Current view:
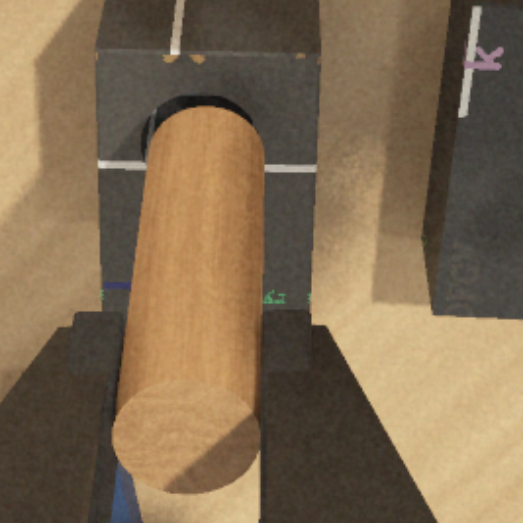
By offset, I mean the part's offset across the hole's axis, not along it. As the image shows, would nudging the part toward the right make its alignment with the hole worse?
Yes
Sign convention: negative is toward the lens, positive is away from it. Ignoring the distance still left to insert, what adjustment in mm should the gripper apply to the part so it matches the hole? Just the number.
4.1
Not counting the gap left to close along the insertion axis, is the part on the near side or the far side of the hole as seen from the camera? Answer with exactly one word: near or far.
near
